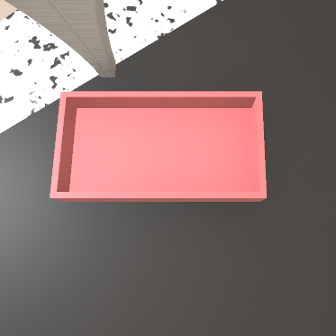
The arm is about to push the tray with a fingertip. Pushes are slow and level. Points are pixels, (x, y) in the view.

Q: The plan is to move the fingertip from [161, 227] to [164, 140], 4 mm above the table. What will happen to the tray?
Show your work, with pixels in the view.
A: In the view, it goes mostly up.
The center of mass is at [162, 148].
The push's line passes through the center of mass.
Pushing up, through the center of mass, slides it with almost no turn.
Answer: It slides along with almost no turn.
